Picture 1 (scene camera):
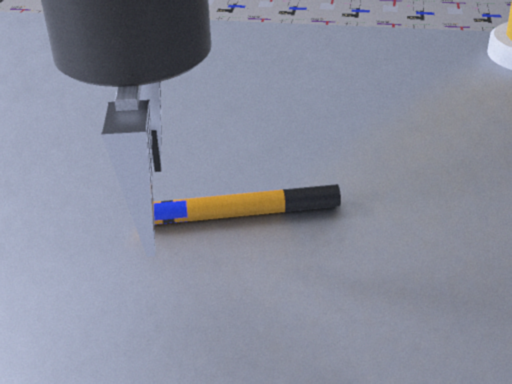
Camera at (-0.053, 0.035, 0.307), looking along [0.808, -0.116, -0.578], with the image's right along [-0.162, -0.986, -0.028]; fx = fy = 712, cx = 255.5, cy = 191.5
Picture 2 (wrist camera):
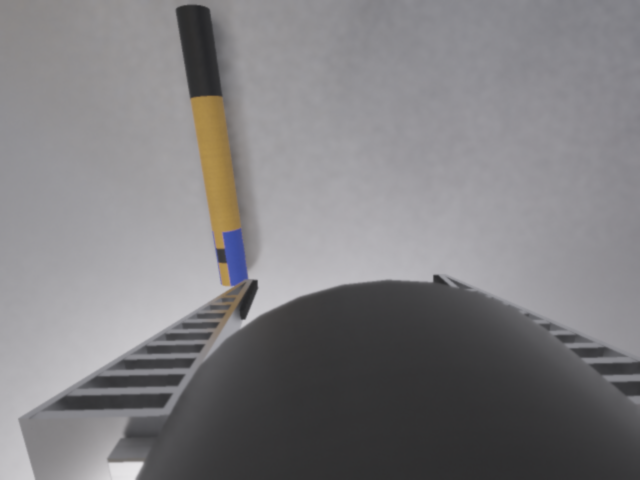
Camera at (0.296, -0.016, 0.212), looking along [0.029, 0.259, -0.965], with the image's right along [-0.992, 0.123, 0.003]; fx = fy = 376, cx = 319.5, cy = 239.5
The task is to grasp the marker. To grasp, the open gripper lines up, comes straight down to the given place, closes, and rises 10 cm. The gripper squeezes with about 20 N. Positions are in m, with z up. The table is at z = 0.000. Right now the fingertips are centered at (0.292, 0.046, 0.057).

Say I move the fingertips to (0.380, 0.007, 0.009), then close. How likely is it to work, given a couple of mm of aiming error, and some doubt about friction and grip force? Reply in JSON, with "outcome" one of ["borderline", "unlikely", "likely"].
{"outcome": "borderline"}

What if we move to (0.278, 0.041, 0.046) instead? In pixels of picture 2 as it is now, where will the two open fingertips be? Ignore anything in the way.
(290, 260) and (456, 255)

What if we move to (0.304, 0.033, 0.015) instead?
(243, 234) and (386, 231)
